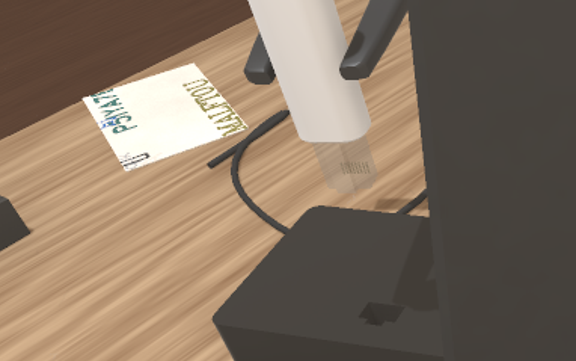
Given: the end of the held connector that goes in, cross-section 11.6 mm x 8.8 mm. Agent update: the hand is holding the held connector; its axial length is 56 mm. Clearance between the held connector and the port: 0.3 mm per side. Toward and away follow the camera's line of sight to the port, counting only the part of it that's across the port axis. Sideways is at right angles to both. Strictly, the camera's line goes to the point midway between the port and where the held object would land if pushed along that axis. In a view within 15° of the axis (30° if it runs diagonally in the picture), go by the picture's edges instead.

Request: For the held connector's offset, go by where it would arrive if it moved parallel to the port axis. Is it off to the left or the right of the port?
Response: right
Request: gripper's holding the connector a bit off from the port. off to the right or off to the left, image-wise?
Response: to the right
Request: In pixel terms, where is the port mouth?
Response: [381, 312]
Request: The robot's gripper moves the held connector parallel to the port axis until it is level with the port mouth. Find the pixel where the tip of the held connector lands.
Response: [395, 306]
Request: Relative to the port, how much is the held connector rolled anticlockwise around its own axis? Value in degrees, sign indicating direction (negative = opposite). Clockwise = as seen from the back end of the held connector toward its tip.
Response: 9
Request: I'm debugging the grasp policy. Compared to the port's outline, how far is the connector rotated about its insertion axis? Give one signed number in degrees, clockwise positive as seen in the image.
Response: -9°
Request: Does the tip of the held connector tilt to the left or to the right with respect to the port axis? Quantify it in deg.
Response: 0°
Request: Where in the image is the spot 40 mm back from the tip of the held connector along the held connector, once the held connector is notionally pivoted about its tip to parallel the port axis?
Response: [302, 33]
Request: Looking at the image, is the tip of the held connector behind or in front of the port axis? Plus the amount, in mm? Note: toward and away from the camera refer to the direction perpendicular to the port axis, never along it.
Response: behind, 1 mm
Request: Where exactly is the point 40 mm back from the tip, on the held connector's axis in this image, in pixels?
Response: [302, 33]
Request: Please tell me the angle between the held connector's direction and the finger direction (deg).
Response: 82°
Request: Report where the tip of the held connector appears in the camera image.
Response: [353, 182]
